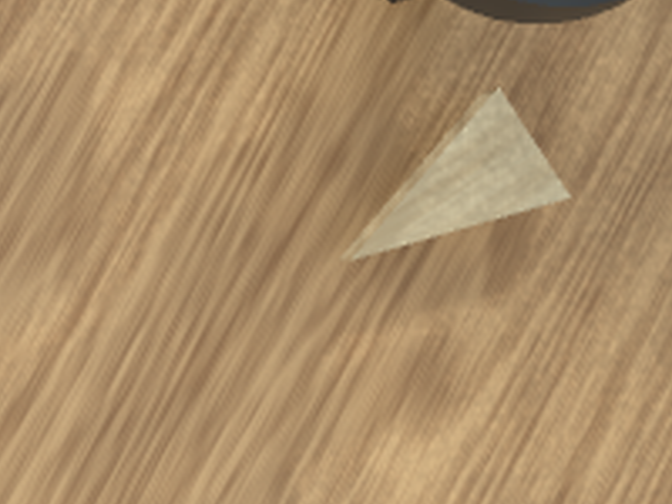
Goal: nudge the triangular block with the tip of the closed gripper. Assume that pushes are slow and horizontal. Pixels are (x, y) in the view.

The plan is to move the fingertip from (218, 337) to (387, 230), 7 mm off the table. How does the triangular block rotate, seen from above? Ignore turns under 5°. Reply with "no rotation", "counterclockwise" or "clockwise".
no rotation
